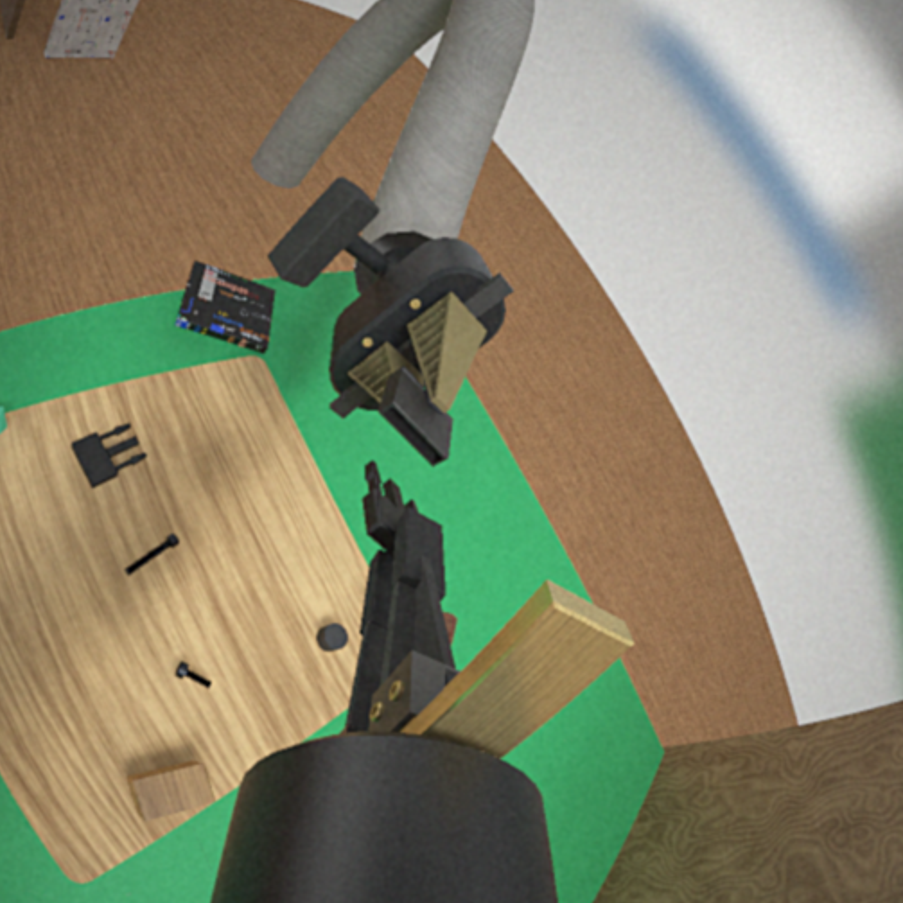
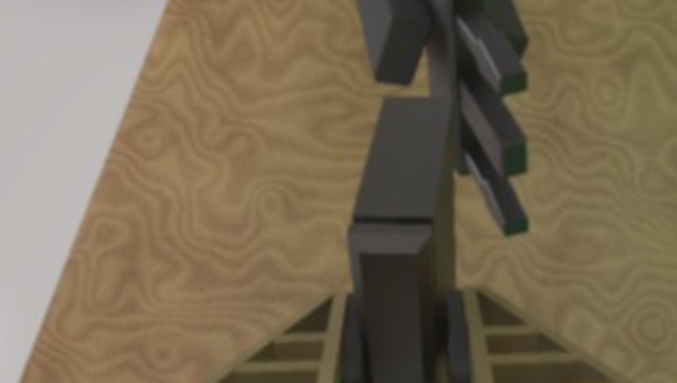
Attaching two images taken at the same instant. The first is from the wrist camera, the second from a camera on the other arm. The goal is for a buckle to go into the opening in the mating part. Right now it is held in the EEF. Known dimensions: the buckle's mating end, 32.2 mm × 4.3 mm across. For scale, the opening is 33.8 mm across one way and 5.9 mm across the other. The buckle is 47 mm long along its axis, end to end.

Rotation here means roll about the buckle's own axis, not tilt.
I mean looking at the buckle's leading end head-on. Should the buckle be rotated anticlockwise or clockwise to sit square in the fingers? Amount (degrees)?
21° clockwise

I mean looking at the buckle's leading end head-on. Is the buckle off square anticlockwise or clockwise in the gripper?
anticlockwise

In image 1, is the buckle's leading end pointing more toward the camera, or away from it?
away

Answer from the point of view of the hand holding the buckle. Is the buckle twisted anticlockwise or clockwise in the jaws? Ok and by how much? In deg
21° clockwise

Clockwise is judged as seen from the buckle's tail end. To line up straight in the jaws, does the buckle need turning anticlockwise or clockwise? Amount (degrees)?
21° anticlockwise
